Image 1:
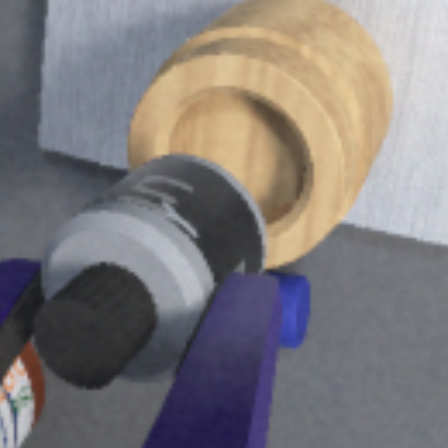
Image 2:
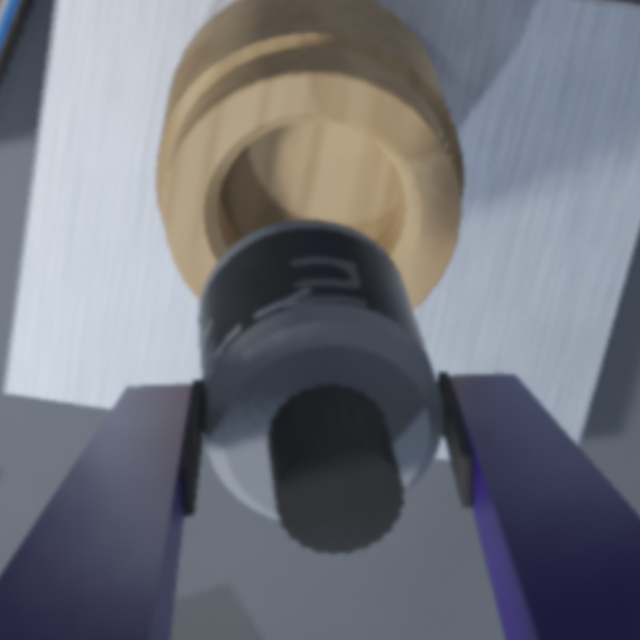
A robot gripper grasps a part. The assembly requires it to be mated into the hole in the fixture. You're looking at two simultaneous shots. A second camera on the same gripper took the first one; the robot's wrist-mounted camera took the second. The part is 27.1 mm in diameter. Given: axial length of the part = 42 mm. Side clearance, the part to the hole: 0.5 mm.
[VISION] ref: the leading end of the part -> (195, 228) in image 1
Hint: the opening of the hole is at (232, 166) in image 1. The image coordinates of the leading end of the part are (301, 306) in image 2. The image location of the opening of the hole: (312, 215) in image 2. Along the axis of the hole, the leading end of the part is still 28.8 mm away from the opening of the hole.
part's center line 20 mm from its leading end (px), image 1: (144, 277)
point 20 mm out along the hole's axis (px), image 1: (199, 209)
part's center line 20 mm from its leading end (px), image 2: (318, 389)
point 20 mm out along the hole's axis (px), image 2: (317, 273)
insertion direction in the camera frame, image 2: [-0.01, -0.33, 0.94]
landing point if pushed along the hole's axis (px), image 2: (296, 219)
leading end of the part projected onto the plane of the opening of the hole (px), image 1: (243, 164)

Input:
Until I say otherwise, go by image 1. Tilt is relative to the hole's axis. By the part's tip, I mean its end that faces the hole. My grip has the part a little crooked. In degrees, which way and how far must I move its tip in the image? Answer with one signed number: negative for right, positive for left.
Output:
4°

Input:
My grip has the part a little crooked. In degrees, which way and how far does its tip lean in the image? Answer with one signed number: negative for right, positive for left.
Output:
-4°

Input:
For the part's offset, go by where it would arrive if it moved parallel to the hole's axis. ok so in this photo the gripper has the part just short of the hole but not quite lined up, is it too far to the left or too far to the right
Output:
too far to the right

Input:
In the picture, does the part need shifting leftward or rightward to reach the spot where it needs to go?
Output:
It needs shifting leftward.

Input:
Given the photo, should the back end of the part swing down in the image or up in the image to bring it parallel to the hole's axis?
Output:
down

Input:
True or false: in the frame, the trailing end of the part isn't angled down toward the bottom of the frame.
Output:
True

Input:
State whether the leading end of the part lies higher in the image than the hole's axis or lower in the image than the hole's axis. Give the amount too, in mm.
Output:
0.6 mm higher

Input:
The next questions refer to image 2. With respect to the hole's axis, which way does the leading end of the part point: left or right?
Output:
left
